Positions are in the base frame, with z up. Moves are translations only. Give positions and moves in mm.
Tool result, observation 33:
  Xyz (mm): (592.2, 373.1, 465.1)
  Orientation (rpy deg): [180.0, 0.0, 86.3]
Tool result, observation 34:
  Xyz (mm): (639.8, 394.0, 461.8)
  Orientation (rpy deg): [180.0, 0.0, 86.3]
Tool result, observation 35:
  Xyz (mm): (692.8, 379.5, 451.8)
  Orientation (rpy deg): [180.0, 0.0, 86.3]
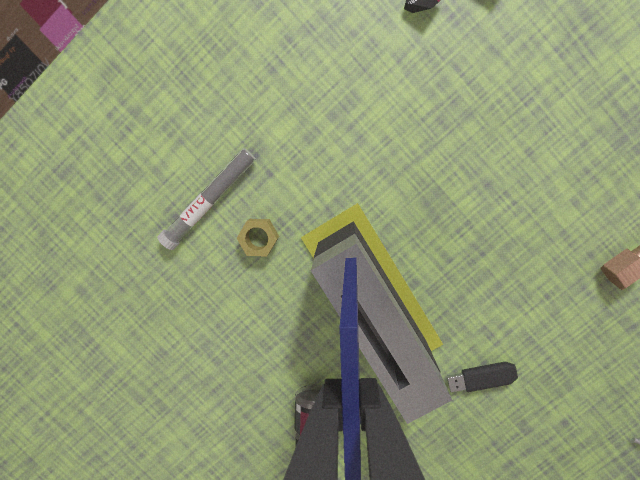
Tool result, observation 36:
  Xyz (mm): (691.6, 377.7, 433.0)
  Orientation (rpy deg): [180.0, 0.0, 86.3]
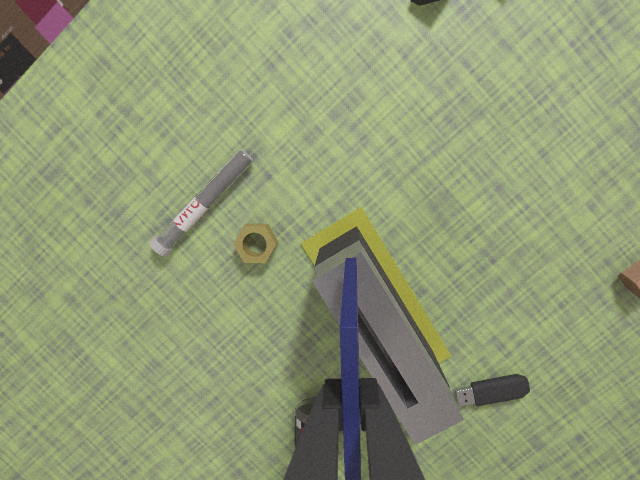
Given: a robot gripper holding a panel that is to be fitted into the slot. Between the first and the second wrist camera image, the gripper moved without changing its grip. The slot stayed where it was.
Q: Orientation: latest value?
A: [180.0, 0.0, 86.3]
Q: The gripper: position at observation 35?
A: (692.8, 379.5, 451.8)
